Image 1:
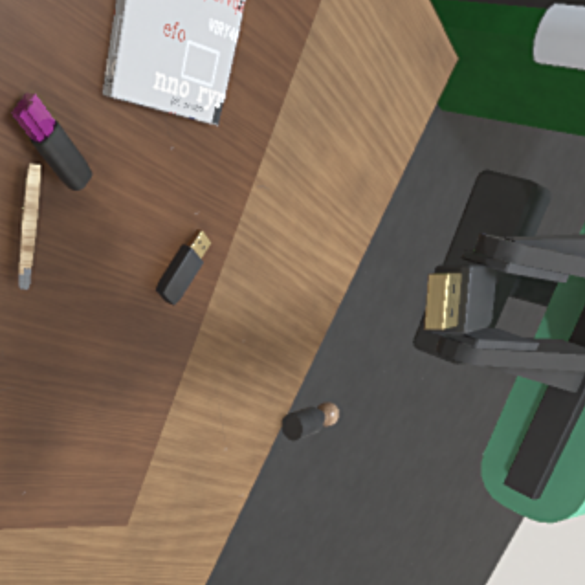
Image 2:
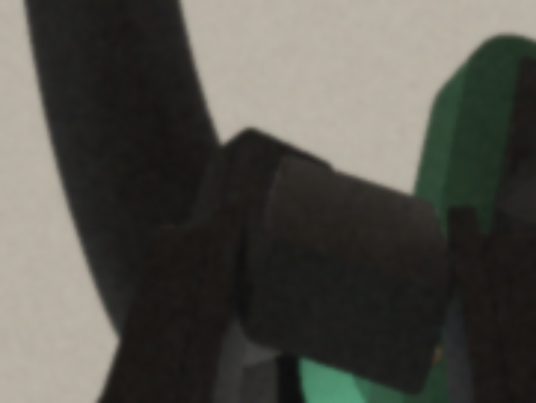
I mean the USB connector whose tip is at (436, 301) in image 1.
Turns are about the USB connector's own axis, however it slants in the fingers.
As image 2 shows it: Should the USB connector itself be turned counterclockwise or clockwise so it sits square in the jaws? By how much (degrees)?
counterclockwise, 16.6°
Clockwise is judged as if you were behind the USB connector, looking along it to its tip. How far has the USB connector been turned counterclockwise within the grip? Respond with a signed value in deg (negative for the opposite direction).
-16.6
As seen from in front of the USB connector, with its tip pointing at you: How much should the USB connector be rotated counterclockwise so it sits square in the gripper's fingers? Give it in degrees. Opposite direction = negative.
-16.6
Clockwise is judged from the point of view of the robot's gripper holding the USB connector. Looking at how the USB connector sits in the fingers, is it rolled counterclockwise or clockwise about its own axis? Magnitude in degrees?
clockwise, 16.6°
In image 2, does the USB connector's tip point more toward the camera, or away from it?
away
